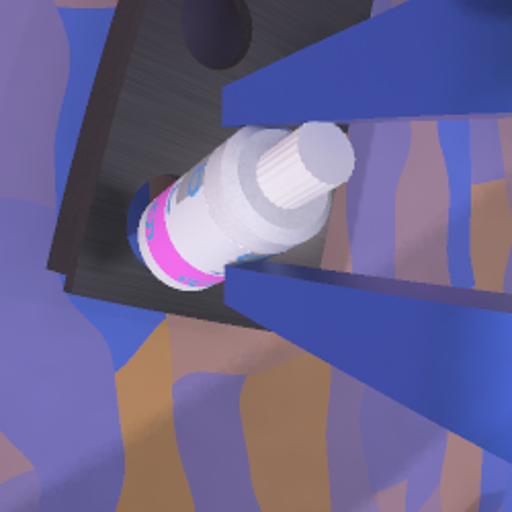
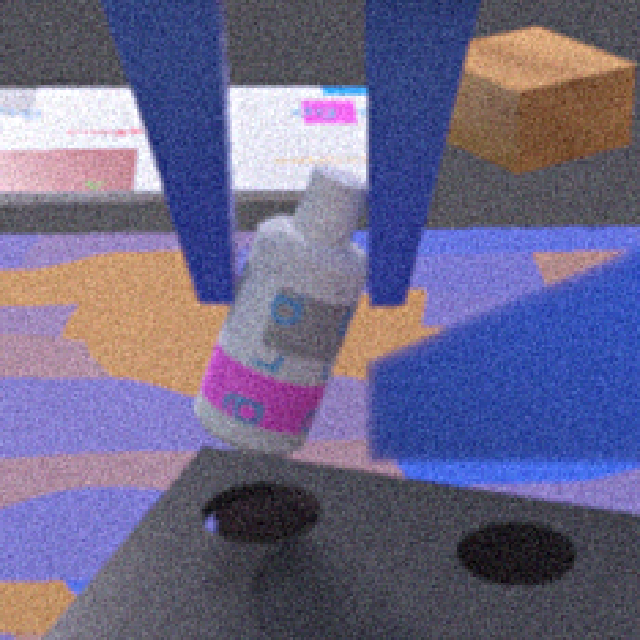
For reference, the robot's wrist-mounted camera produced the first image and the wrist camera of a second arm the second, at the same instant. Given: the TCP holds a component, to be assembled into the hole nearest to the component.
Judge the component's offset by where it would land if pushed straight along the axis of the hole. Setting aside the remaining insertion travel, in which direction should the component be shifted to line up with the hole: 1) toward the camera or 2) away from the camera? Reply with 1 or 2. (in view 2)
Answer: 1

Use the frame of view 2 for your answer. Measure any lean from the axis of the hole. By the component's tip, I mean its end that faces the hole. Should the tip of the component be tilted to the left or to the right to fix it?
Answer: The tip should be tilted to the right.

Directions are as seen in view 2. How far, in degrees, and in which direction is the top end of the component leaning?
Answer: 21.6° to the right

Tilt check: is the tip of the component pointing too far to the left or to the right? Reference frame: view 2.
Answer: left

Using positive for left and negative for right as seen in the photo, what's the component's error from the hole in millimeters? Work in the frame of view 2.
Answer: +2.4 mm

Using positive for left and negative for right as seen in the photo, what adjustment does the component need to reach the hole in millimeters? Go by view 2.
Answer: -2.4 mm

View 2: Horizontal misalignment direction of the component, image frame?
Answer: left

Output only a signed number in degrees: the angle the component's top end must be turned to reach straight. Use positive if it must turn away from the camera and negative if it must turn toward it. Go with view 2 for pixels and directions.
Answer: -6.9

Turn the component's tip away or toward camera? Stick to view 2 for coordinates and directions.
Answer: away
